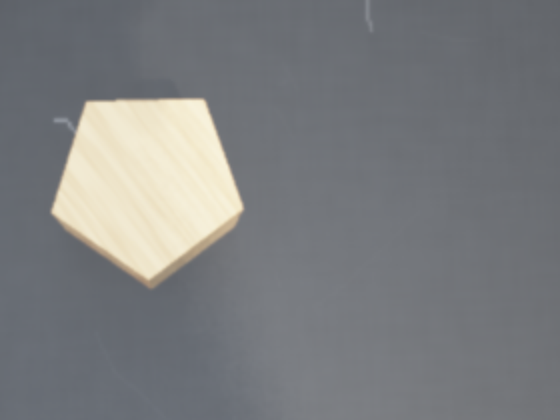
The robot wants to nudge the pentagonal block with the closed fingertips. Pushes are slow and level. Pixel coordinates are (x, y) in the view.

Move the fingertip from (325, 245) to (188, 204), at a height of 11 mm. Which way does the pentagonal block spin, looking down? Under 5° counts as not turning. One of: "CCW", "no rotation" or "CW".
no rotation
